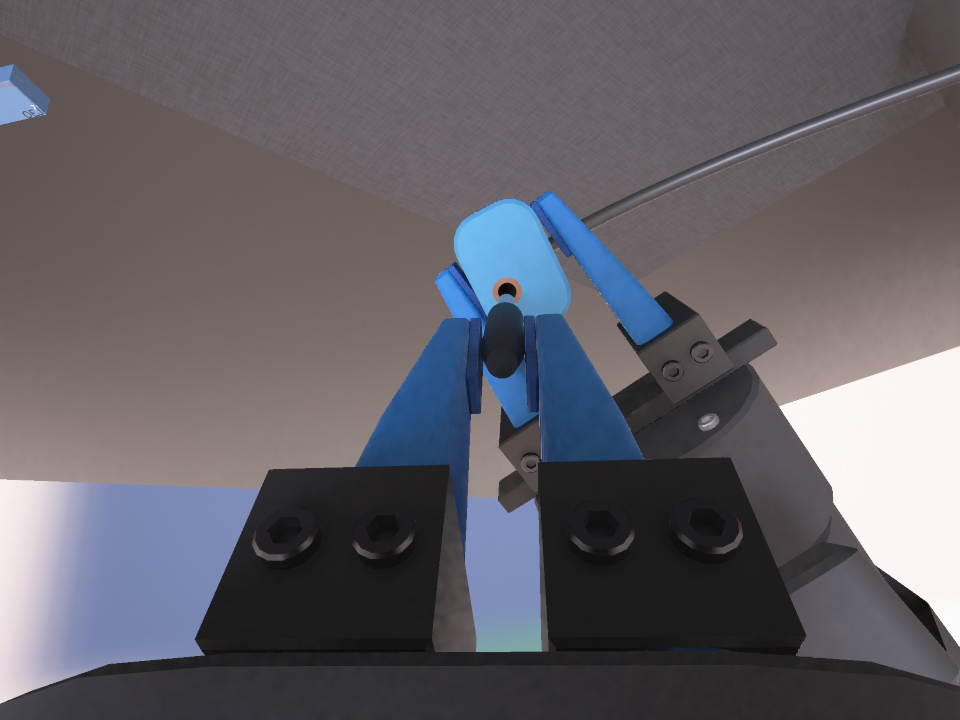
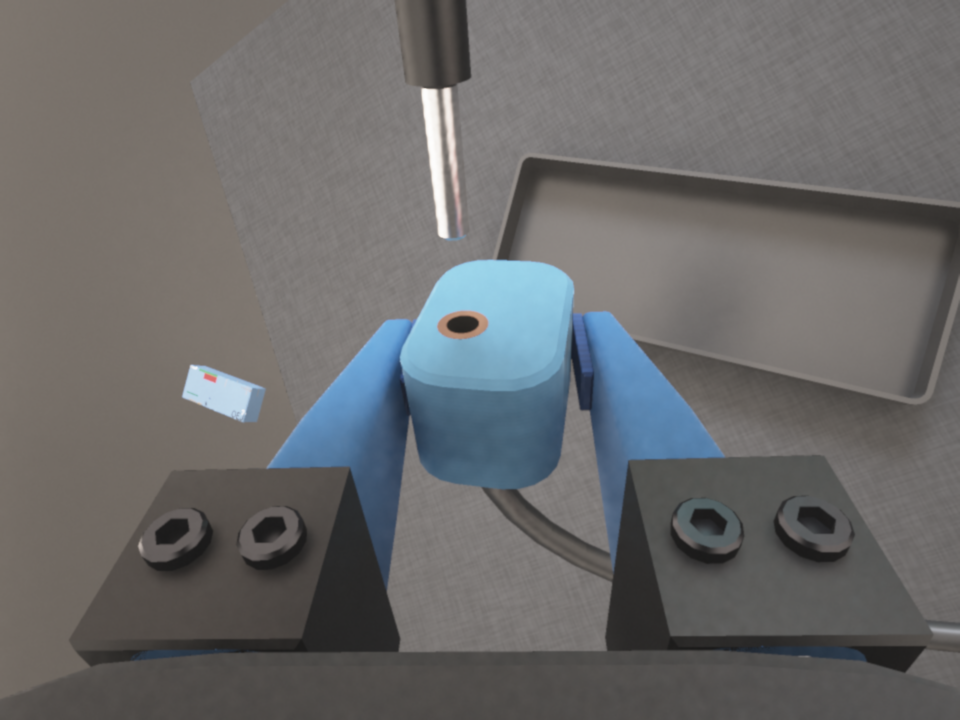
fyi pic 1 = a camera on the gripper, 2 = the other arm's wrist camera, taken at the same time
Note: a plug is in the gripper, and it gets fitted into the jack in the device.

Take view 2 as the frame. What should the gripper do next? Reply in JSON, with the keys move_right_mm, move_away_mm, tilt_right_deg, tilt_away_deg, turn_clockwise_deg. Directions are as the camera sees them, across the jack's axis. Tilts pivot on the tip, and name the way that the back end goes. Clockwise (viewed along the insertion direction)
{"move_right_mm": 0.0, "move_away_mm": 0.0, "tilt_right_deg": 0, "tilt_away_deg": 0, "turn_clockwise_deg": 0}
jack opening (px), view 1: (507, 291)
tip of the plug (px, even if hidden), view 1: (506, 302)
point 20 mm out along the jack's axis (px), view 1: (505, 308)
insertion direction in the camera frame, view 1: [0.05, -0.29, 0.96]
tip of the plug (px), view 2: (454, 235)
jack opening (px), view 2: (462, 324)
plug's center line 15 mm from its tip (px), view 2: (441, 109)
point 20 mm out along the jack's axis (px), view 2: (448, 183)
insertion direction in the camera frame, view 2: [0.06, 0.80, 0.60]
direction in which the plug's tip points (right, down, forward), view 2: [0.06, 0.80, 0.60]
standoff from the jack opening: 13.3 mm
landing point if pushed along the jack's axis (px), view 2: (462, 324)
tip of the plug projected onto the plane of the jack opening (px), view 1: (507, 291)
